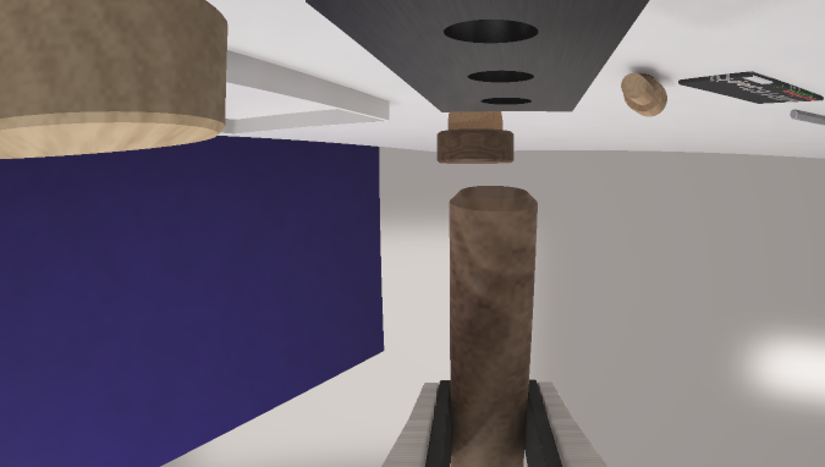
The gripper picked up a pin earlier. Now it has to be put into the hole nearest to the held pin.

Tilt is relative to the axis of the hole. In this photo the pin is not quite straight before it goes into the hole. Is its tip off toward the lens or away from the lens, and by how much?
Toward the lens, 10°
